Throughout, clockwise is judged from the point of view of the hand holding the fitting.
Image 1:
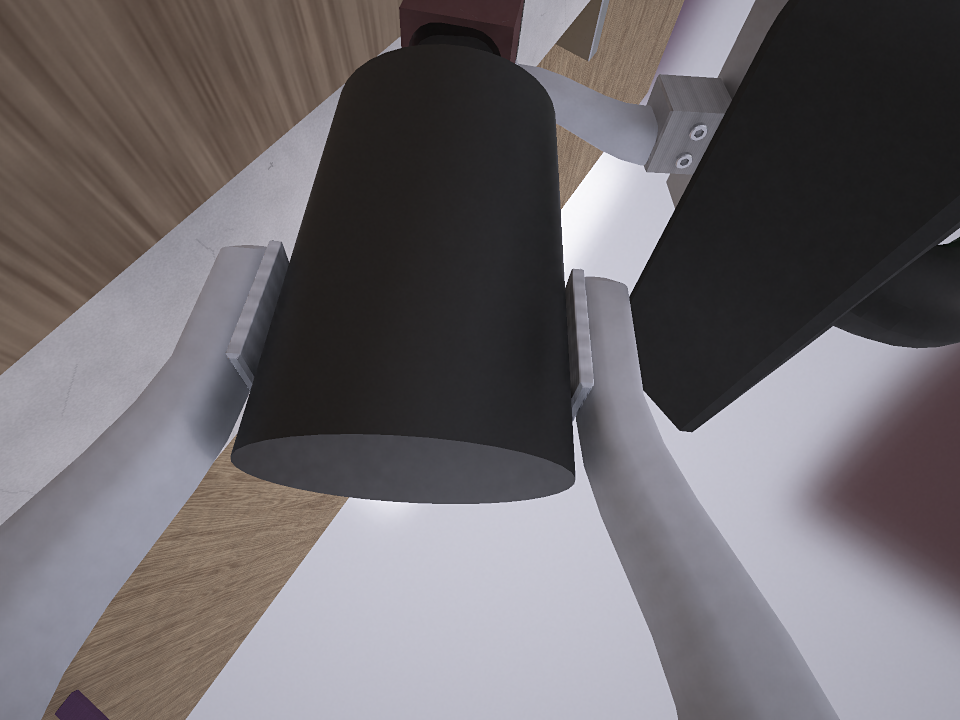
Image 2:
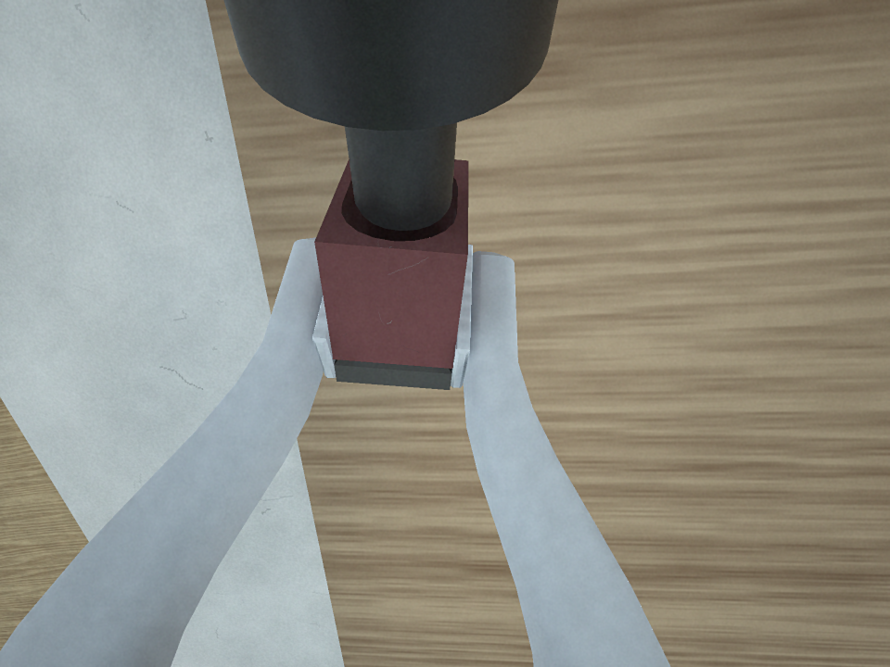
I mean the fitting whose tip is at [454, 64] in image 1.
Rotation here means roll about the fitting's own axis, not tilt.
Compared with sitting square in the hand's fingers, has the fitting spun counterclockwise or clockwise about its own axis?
counterclockwise
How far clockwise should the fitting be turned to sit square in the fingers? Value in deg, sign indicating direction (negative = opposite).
+3
